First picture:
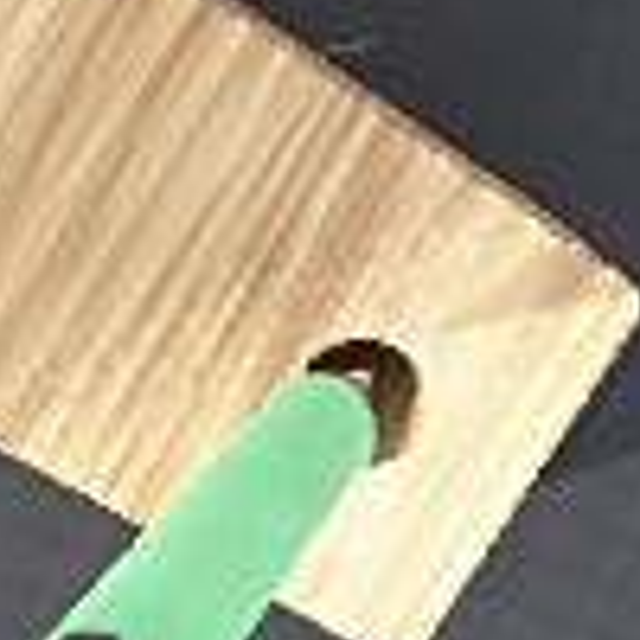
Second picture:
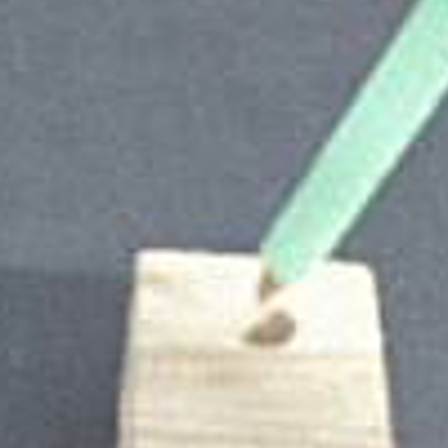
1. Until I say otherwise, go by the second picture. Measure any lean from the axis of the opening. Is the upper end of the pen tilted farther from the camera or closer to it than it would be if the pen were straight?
closer
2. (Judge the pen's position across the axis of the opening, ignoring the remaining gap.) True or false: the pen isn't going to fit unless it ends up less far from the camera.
False
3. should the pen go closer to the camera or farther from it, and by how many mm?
farther from the camera, 3.7 mm
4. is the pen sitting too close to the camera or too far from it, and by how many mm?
too close to the camera, 3.7 mm
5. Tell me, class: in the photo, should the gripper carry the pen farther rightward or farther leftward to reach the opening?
It should carry it farther rightward.
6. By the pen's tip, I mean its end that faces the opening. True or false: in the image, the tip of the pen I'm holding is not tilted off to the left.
False
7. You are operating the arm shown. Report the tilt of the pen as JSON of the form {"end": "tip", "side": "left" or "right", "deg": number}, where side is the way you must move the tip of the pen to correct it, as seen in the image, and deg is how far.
{"end": "tip", "side": "right", "deg": 14}
